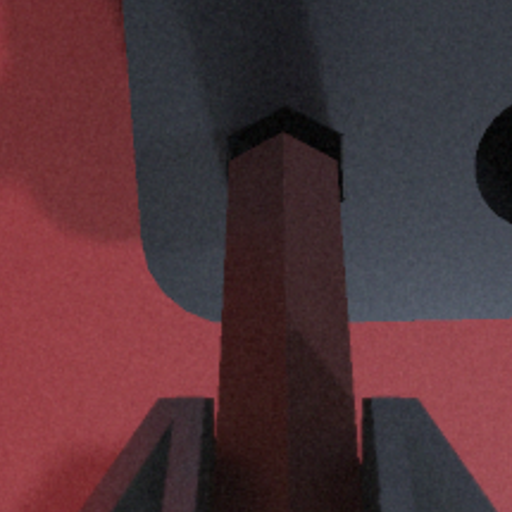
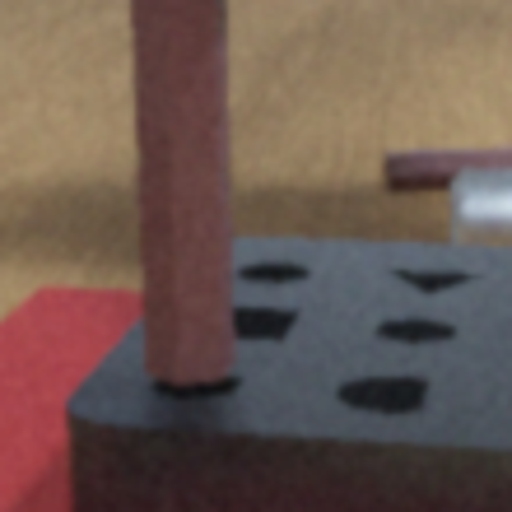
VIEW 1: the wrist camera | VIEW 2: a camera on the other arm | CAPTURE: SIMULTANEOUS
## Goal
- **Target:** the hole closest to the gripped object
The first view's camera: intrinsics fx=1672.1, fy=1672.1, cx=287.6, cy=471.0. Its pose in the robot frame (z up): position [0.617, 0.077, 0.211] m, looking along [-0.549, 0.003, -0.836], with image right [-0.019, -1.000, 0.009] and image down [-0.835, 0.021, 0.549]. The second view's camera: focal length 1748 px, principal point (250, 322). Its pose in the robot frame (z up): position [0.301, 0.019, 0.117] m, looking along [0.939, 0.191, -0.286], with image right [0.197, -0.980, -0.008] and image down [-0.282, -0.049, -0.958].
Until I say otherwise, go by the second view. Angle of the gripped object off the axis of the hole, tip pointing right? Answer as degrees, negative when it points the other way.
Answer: 1
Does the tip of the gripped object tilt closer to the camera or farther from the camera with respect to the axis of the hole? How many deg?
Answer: farther, 2°
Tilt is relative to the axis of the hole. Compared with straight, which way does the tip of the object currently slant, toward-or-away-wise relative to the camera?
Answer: Away from the camera
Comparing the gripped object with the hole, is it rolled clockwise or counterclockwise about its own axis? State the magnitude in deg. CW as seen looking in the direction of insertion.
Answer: clockwise, 1°
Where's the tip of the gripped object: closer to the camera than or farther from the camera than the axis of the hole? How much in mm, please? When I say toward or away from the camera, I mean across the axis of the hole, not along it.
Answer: closer, 1.1 mm
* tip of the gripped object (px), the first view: (282, 189)
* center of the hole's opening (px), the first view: (286, 169)
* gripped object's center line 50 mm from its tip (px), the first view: (286, 443)
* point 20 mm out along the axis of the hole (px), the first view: (287, 246)
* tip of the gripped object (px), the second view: (190, 368)
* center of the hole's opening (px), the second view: (194, 383)
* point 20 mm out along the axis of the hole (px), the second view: (192, 253)
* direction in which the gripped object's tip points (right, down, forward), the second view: [0.02, 0.95, 0.32]
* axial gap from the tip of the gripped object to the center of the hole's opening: 2.7 mm
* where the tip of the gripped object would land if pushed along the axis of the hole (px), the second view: (190, 385)
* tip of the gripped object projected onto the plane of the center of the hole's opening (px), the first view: (282, 179)
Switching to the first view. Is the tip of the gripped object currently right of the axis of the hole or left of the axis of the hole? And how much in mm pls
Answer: left, 0.4 mm
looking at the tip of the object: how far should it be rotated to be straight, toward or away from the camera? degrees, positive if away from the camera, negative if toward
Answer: +2°
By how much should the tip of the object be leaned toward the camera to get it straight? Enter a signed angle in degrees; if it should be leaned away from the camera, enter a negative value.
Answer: -2°
